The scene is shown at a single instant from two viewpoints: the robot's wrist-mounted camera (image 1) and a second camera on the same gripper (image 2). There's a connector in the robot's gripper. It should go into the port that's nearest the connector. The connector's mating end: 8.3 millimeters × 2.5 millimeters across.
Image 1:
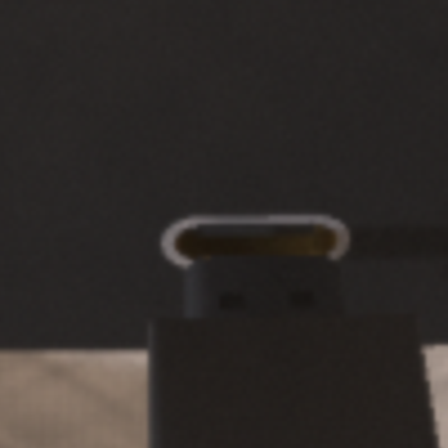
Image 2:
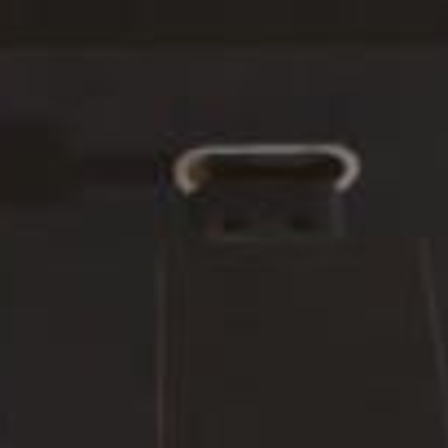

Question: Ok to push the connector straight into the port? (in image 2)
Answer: Yes. It's lined up and straight, so guide it straight in.
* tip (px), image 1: [262, 266]
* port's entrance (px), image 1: [256, 241]
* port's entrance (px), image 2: [266, 170]
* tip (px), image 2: [264, 192]
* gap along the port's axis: 1.7 mm
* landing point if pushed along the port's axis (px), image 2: [262, 169]
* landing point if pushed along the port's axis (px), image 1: [260, 243]
